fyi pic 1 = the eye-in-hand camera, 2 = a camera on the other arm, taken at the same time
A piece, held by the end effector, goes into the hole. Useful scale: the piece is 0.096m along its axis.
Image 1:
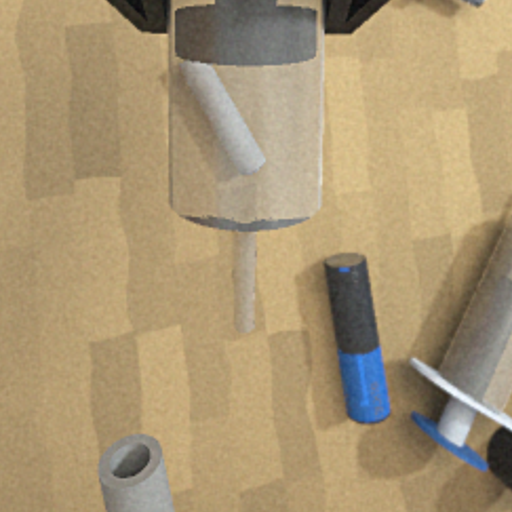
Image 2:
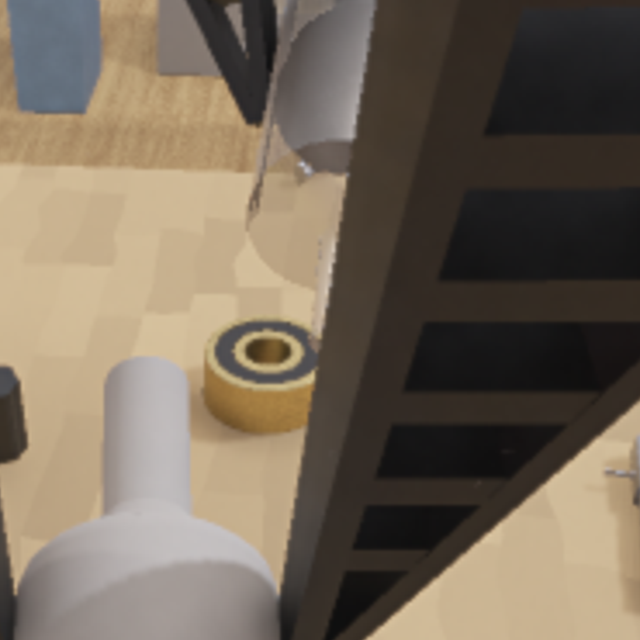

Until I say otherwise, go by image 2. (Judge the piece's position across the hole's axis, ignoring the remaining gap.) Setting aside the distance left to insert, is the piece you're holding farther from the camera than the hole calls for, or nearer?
Farther
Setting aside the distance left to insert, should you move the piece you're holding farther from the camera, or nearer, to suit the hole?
Nearer
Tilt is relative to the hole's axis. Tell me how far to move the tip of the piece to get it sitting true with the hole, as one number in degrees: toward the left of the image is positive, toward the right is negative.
-10°
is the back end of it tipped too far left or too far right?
right
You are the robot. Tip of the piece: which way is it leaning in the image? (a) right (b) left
b
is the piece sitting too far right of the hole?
yes
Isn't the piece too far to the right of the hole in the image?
Yes
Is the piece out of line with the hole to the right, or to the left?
right
